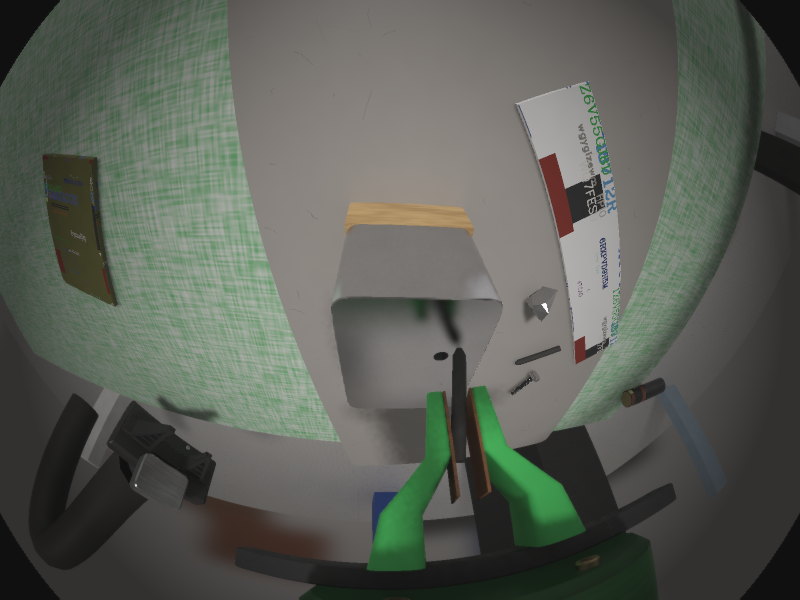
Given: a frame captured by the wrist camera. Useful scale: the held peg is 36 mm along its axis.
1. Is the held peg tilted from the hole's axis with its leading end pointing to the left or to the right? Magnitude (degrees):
10° right

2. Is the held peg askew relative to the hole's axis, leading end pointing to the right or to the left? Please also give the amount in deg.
10° right

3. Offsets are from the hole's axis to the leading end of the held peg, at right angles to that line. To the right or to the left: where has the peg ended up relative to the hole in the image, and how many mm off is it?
To the right, 6 mm

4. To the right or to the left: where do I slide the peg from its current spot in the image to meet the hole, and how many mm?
To the left, 6 mm

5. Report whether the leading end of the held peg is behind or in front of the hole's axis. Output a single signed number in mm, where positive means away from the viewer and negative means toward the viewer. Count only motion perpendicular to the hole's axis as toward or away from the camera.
-4

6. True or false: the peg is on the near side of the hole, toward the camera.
True

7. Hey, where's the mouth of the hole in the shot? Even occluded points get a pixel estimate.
(440, 356)

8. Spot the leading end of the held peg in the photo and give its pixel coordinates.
(459, 349)

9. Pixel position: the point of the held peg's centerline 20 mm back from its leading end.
(459, 406)

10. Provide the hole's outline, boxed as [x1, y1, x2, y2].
[433, 351, 448, 360]

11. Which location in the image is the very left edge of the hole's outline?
(433, 357)

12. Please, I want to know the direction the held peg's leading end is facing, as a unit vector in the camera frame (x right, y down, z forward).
[0.11, -0.73, 0.67]

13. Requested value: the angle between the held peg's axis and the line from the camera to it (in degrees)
57

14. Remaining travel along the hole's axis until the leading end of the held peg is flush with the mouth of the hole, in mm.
1 mm

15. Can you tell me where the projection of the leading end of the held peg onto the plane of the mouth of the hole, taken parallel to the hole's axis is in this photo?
(458, 346)
